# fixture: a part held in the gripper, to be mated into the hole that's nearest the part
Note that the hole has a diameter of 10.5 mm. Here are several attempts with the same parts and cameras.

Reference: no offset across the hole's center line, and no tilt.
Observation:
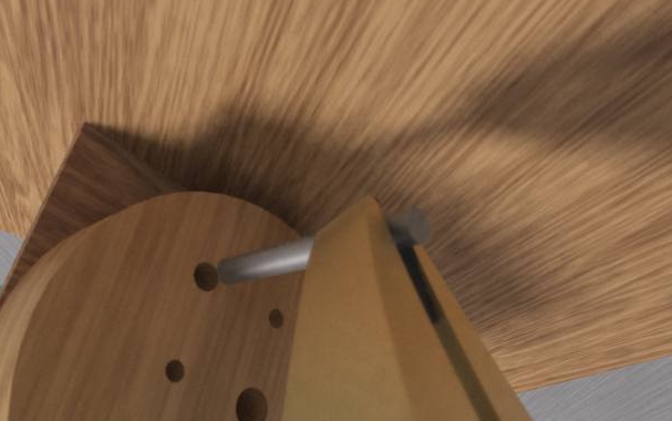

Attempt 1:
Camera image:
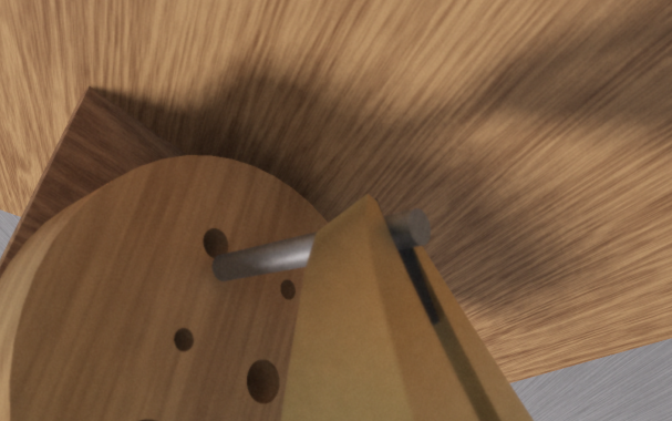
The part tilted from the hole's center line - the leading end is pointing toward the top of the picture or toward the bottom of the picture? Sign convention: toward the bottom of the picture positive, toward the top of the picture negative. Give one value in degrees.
-2

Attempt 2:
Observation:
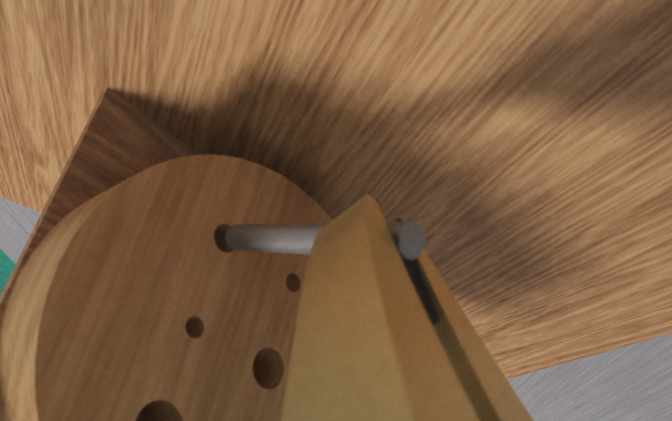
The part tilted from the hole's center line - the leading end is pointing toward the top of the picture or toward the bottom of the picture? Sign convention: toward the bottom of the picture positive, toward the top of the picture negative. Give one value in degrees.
-10
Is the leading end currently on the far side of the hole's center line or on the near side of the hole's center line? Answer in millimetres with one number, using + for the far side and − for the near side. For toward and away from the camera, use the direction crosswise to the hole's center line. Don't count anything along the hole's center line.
-3.1

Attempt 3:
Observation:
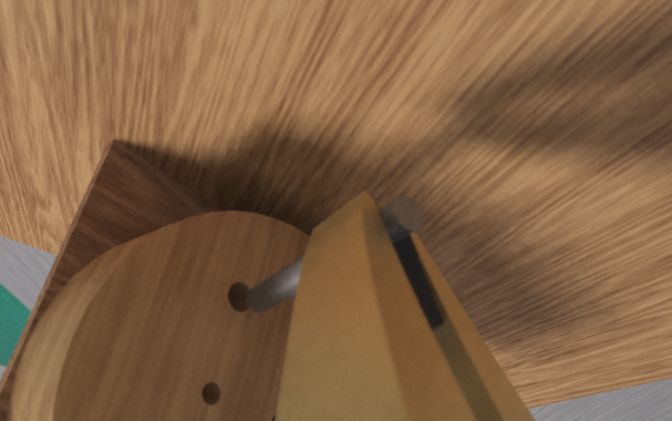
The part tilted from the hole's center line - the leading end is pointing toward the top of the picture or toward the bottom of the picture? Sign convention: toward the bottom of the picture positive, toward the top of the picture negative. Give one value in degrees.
+11
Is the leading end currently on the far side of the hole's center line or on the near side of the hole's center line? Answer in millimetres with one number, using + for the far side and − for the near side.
+1.4

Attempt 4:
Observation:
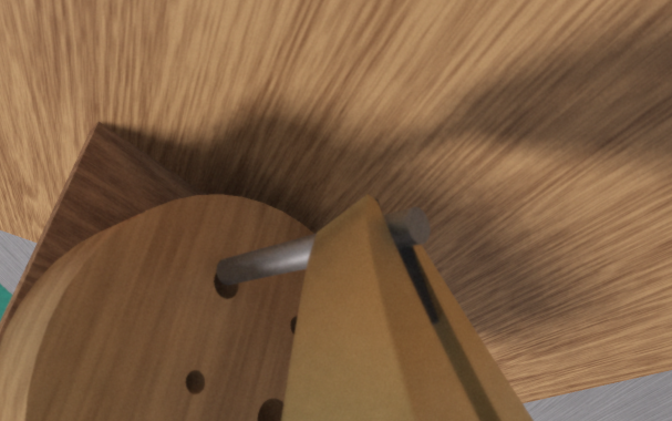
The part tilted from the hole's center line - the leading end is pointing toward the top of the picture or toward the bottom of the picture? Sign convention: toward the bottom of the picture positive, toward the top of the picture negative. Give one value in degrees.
0
